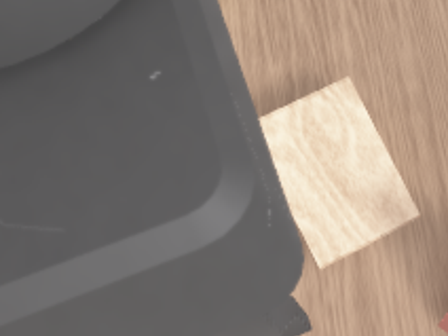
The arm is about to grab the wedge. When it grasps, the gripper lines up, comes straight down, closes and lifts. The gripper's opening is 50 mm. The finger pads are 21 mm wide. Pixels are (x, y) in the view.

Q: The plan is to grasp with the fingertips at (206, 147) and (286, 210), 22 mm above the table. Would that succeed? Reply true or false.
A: false
